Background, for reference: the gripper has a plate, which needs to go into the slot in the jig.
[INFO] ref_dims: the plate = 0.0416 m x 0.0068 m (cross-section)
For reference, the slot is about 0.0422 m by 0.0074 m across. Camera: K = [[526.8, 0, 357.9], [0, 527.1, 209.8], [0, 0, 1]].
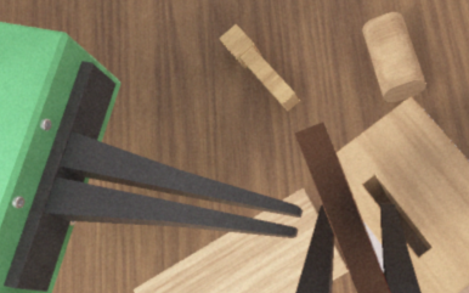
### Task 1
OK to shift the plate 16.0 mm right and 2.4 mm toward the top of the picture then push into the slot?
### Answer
Not yet. Swing the plate's upper end 12° left and 17° toward the top of the picture, pivoting on its tip. Twist it 15° counterclockwise, as seen from its upper end. Then make that move, and guide it straight in.

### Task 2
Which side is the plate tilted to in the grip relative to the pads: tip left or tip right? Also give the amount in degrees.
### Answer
0°

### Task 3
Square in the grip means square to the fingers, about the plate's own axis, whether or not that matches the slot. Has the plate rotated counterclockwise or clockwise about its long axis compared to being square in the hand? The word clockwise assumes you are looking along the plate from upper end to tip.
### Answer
Counterclockwise

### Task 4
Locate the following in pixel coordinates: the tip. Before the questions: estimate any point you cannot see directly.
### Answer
(350, 210)

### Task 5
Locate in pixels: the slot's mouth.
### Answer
(396, 214)

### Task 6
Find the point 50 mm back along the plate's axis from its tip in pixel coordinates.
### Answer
(347, 212)

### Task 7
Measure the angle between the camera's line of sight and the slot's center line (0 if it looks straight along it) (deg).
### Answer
17°

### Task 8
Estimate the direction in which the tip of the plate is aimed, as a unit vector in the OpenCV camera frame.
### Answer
[0.00, -0.01, 1.00]

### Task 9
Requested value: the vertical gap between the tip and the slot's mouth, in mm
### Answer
19.3 mm

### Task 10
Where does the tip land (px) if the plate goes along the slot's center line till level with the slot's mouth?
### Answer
(360, 221)

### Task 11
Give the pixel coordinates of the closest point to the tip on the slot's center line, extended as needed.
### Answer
(389, 201)
